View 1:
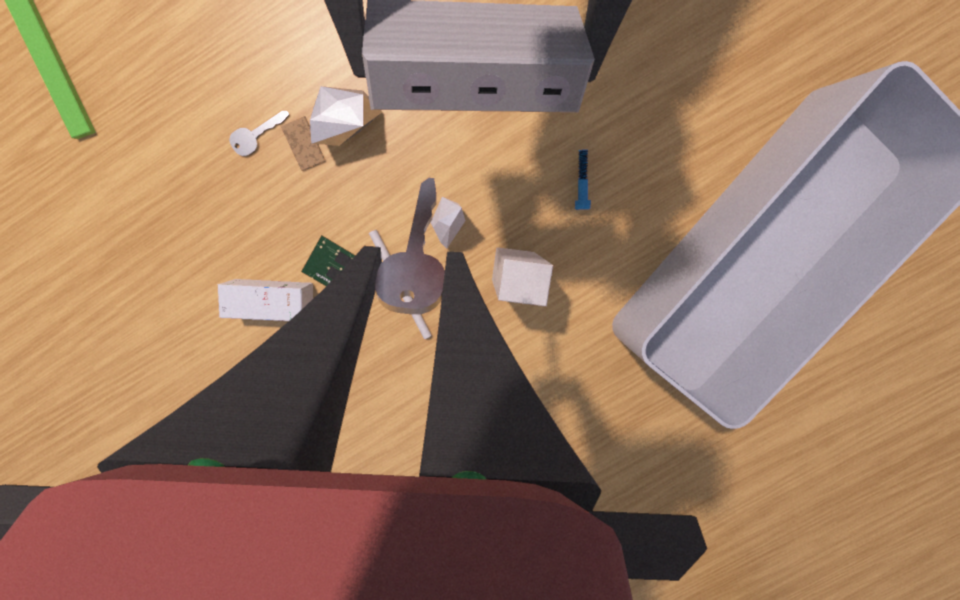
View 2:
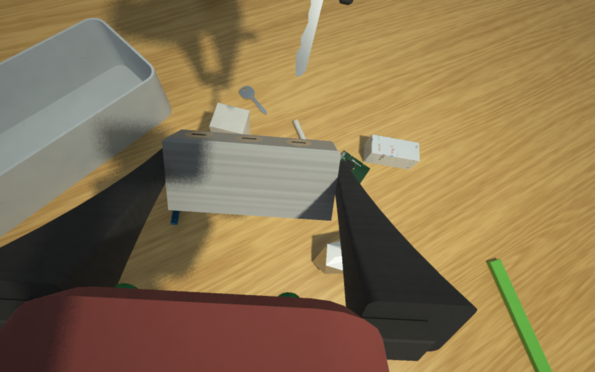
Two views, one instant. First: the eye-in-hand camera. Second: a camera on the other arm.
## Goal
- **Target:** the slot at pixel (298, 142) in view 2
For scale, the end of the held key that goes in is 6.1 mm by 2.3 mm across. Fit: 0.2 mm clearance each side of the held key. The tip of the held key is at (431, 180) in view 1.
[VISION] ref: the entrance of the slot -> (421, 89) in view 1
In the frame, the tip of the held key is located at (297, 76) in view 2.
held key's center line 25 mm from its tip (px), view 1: (419, 238)
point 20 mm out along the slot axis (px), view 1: (421, 129)
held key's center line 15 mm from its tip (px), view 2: (305, 41)
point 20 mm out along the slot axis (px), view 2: (302, 96)
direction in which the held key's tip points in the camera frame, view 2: [-0.25, 0.89, 0.38]
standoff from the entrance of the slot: 28 mm
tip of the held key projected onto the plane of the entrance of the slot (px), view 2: (292, 135)
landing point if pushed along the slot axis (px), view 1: (429, 123)
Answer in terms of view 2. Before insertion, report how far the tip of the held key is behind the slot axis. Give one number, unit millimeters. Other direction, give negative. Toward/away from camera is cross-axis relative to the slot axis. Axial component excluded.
14
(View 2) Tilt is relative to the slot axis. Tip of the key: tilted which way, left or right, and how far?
9° to the left
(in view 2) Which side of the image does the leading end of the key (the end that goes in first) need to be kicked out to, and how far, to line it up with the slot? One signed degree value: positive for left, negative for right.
-9°
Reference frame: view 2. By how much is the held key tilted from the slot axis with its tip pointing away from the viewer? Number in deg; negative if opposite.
1
